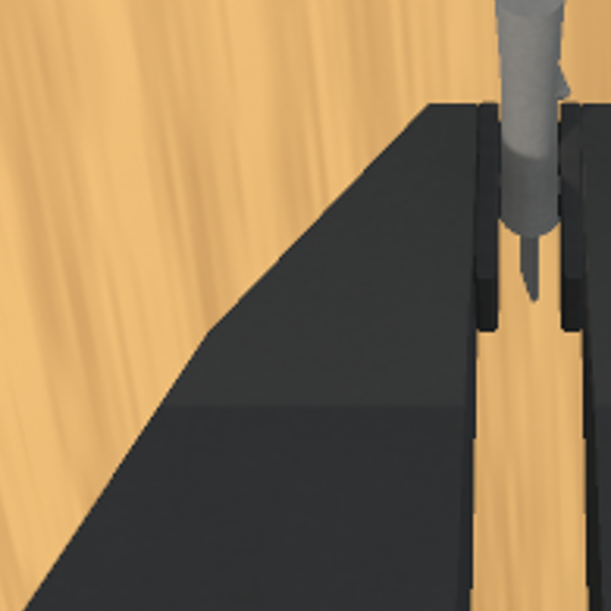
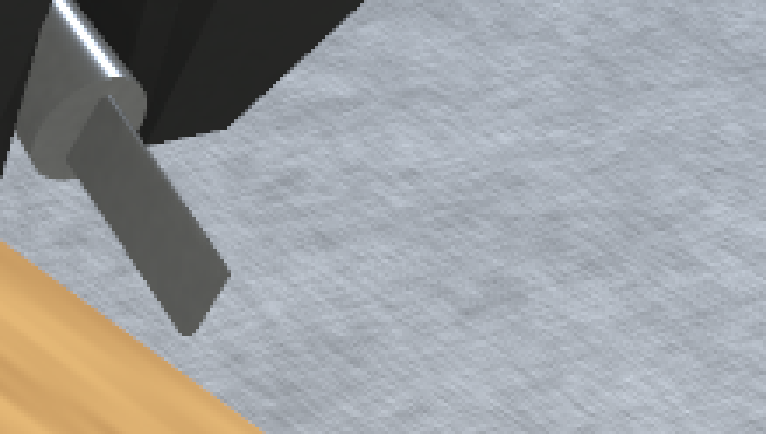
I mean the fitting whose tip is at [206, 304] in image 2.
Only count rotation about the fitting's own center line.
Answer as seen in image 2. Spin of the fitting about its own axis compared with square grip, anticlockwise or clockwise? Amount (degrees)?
clockwise, 16 degrees

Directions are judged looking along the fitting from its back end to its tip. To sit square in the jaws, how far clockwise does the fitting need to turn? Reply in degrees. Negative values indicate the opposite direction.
16

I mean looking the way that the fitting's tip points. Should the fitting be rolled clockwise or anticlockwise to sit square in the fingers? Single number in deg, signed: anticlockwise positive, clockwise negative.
-16

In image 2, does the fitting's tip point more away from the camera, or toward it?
toward

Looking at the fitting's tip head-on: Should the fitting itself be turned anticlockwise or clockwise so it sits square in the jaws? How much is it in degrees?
anticlockwise, 16 degrees

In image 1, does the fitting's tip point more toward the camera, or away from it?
away
